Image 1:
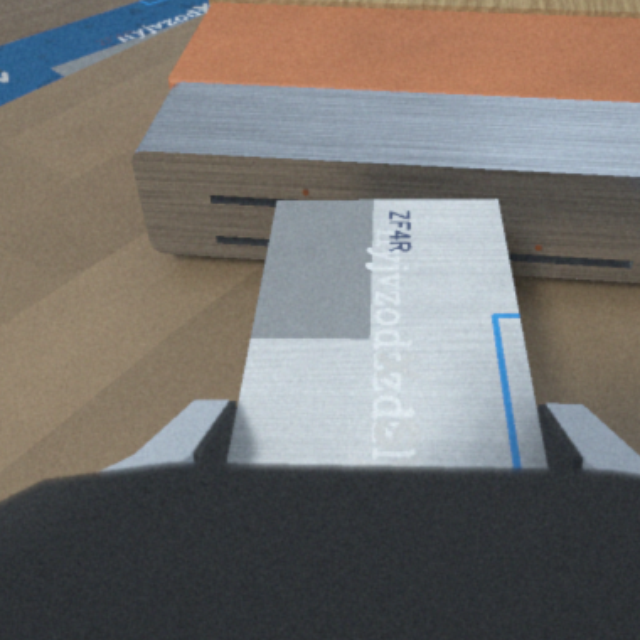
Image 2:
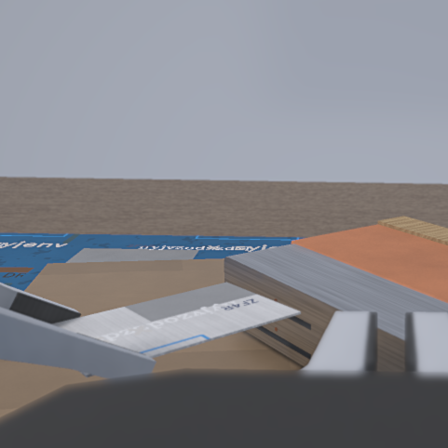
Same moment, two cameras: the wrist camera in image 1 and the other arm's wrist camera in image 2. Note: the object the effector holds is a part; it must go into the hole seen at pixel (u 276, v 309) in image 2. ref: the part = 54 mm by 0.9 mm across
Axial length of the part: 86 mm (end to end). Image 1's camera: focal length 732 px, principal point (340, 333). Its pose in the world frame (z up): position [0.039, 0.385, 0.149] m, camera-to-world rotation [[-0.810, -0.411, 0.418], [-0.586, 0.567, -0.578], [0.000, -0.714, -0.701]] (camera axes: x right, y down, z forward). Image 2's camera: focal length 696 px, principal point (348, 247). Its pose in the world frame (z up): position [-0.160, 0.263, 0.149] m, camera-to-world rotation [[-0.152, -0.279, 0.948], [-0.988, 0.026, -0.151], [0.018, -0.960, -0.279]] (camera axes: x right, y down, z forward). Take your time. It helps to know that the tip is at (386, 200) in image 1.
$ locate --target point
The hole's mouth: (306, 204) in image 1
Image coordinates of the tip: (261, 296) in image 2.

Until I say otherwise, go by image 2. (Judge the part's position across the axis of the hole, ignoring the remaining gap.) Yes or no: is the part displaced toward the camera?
Yes

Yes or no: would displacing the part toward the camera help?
No

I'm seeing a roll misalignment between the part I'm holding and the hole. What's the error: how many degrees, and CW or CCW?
2° CCW

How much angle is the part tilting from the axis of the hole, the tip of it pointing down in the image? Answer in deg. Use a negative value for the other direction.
-1

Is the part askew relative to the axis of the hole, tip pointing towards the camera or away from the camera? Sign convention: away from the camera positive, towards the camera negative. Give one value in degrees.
3
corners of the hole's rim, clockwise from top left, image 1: (209, 195), (404, 205), (403, 214), (211, 203)
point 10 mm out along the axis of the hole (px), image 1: (301, 225)
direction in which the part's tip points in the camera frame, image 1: [0.05, -0.70, 0.71]
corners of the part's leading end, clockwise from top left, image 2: (228, 282), (299, 310), (299, 312), (228, 284)
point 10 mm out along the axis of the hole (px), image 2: (258, 313)
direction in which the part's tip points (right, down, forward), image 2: [0.74, -0.17, 0.65]
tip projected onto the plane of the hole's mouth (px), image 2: (305, 286)
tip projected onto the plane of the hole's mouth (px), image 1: (390, 153)

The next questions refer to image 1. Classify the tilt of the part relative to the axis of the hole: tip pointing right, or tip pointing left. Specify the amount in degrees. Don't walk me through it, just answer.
left, 3°

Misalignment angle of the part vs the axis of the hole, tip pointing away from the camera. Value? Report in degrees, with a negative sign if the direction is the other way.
0
